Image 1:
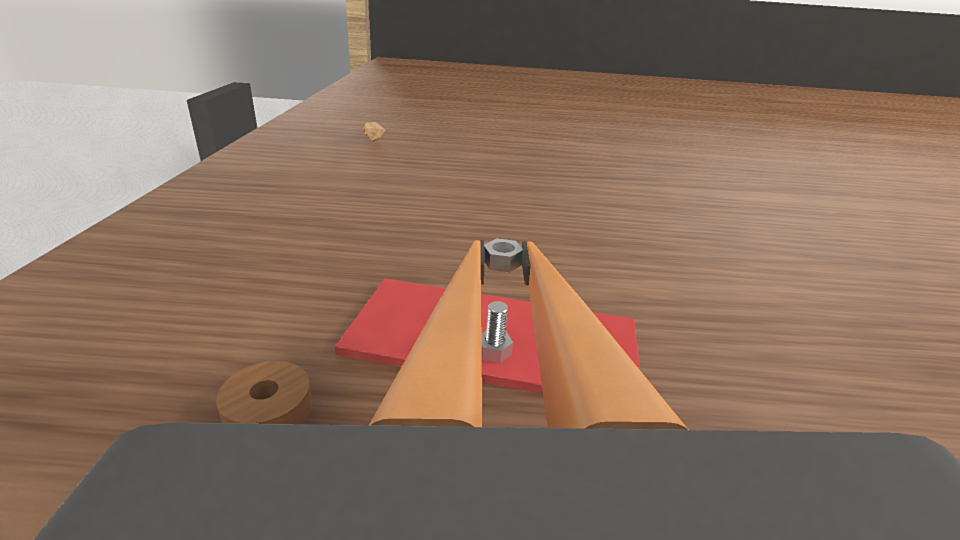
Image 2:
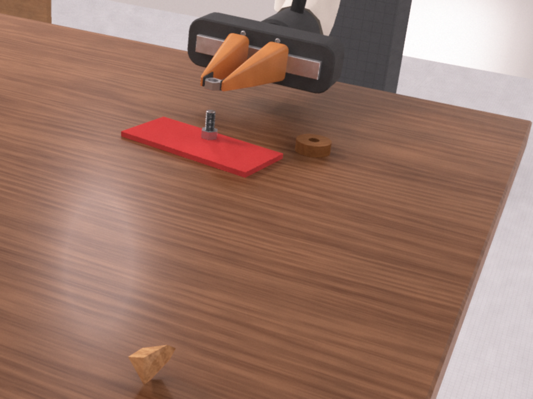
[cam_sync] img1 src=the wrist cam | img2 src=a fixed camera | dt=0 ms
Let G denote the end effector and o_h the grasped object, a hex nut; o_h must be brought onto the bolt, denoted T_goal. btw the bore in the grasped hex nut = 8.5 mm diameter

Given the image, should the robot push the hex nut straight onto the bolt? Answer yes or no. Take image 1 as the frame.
Yes. It's lined up and straight, so slide it straight on.
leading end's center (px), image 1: [502, 263]
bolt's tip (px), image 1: [498, 306]
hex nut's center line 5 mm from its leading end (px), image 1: [503, 251]
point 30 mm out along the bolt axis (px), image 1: [504, 238]
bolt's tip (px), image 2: [211, 111]
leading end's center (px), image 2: [212, 88]
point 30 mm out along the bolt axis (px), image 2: [213, 75]
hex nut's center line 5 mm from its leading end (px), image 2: [213, 82]
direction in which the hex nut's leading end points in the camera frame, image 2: [-0.12, 0.90, 0.42]
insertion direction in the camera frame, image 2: [-0.10, 0.91, 0.41]
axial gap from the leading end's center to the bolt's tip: 20 mm
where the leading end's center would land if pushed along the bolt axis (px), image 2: [210, 111]
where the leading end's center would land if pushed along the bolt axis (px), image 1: [498, 306]
